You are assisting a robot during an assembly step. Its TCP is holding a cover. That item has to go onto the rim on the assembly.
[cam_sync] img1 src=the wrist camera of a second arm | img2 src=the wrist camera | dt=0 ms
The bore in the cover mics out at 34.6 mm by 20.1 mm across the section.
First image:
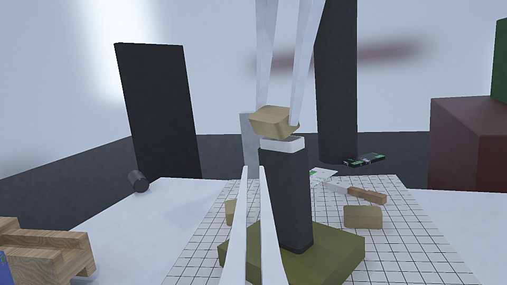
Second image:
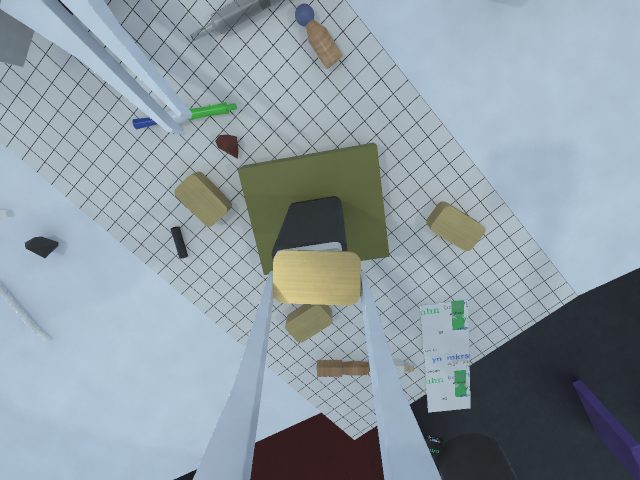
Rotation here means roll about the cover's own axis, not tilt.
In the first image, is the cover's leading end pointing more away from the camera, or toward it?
away
